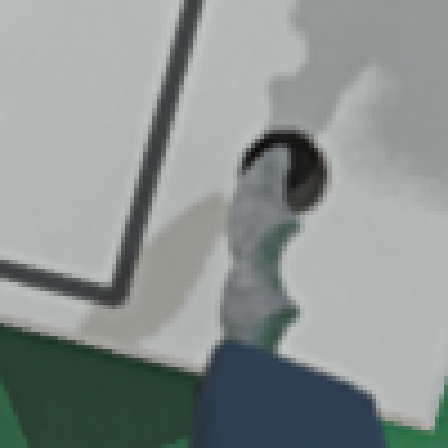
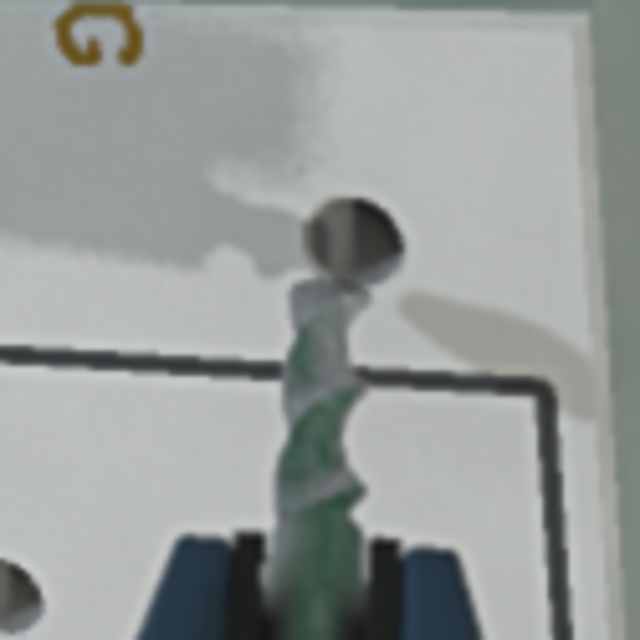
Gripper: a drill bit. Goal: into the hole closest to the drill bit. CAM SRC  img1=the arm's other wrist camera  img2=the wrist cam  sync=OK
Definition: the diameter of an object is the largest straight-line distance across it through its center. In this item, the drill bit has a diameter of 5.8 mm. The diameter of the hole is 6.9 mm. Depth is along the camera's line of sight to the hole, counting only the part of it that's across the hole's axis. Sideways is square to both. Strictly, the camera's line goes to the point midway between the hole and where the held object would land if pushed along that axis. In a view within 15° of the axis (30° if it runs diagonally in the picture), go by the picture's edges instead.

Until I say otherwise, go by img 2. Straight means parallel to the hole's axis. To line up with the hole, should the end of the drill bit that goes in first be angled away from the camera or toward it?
toward

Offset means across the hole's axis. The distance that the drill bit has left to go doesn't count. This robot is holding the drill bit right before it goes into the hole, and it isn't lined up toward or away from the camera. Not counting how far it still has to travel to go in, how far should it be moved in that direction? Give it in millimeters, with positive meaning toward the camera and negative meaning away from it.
+1.3 mm

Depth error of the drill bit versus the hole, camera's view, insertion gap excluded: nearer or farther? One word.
farther

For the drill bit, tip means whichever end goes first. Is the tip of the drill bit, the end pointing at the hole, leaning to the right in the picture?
No
